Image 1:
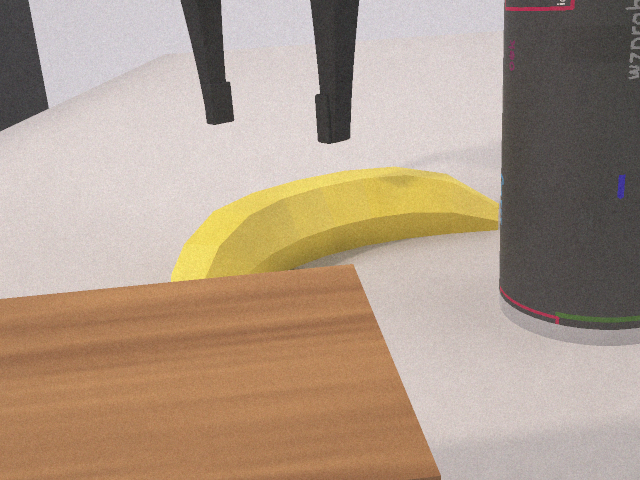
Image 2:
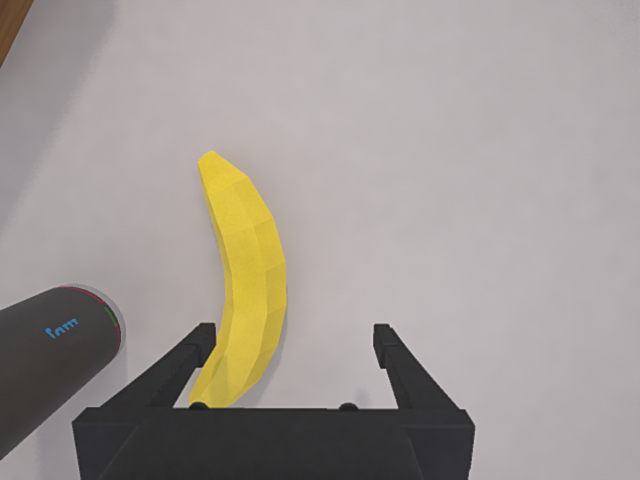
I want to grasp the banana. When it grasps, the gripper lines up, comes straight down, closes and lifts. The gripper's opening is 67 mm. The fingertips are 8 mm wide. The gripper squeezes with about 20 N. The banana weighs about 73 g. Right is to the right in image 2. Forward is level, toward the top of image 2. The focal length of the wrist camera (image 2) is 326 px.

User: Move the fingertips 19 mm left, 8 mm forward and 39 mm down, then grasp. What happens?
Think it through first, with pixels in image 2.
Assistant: Open fingertips: [202, 286] and [325, 287]
Their height above the table: 6 mm
Way in: clear.
The fingers overlap it by 21 mm from their tips.
Width at the pads: 31 mm
Once gripped, the pads press on it head-on.
Weight: about 73 g
Center of mass: [241, 299], 9 mm horizontally from the middle of where it's gripped
The pads can hold that.
Answer: It's held firmly, and lifts cleanly.
